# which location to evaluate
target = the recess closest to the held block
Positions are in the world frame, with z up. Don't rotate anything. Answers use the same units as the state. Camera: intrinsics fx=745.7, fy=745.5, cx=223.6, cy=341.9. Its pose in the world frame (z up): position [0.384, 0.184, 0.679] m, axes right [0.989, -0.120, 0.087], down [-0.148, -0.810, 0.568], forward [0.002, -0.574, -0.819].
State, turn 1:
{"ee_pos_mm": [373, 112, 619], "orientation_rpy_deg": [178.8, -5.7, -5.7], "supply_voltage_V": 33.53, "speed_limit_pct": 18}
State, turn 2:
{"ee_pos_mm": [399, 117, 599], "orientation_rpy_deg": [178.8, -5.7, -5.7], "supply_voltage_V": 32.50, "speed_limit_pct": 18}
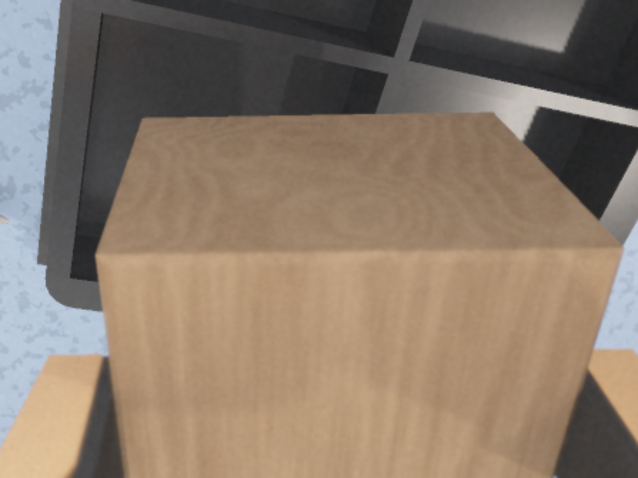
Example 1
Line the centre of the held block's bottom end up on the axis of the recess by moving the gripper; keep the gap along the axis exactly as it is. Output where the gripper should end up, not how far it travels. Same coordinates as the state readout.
[385, 123, 599]
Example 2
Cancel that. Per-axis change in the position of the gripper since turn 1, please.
[26, 5, -20]
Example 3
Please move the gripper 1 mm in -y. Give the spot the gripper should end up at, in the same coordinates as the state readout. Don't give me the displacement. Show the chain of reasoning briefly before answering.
Now at [399, 117, 599]
Move by [0, -1, 0]
x: 399 + 0 = 399
y: 117 - 1 = 116
z: 599 + 0 = 599
Answer: [399, 116, 599]
